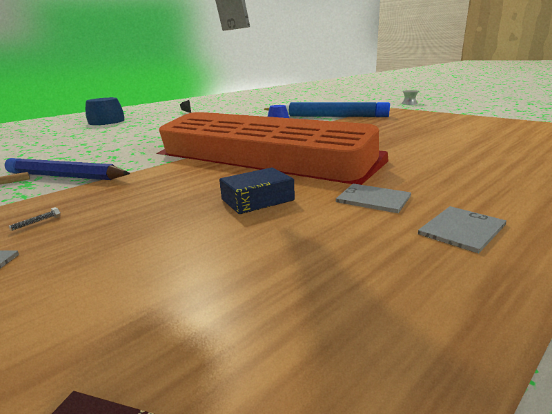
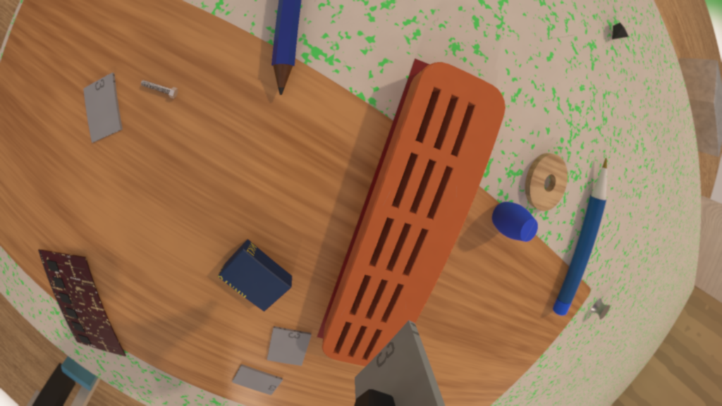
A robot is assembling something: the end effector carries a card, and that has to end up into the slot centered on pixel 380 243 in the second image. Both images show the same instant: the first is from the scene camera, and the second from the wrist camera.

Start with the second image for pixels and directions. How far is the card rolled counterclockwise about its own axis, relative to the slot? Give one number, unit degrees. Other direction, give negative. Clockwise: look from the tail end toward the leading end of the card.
-16
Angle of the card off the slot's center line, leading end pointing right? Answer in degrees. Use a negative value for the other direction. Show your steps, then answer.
Leading end at (383, 352)
10 mm back along its center line: (387, 378)
If it were straight, that would be at (386, 380)
The difference has a component of 1.3 px right
At about 4.26 px/mm, that's 1.3 / 4.26 = 0.3 mm
Its tail end leans asin(0.3 / 10) = 2° that way, so its leading end points left
Final answer: -2
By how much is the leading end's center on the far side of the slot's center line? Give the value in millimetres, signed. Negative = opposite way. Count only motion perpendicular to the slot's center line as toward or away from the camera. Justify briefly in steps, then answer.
The second image: leading end at (383, 352), slot at (380, 243)
The first image: leading end at (235, 29), slot at (249, 134)
Let g be the gap along the axis, d the offset away from the second image's camera, and s the offset to the right in the second image
s ≈ -5.5 mm
In the second image it looks 28.7 mm out along the axis: 0.39 g + 0.92 d + 0.05 s = 28.7
In the first image it looks 58.8 mm out along the axis: 0.94 g - 0.06 d + 0.33 s = 58.8
Solving: g = 64.7 mm, d = 4.0 mm
Final answer: +4.0
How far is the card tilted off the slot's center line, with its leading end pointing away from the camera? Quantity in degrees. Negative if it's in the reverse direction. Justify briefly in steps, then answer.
If it were straight, the card would be seen about 45° from end-on
It's seen about 42° from end-on
Its tail end leans 45 - 42 = 3° towards the camera, so its leading end points away from the camera
Final answer: +3
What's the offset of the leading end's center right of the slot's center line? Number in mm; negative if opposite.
-5.5
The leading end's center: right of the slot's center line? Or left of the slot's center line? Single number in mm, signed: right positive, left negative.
-5.5
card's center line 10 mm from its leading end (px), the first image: (231, 9)
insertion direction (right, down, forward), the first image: [0.13, 0.84, 0.52]
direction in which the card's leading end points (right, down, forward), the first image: [0.18, 0.85, 0.49]
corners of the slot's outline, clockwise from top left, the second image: (387, 217), (393, 219), (375, 267), (368, 265)
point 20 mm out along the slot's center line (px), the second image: (385, 262)
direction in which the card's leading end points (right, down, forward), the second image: [-0.04, -0.19, 0.98]
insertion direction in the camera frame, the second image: [-0.02, -0.25, 0.97]
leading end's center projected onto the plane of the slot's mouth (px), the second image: (370, 252)
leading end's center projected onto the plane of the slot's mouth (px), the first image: (254, 136)
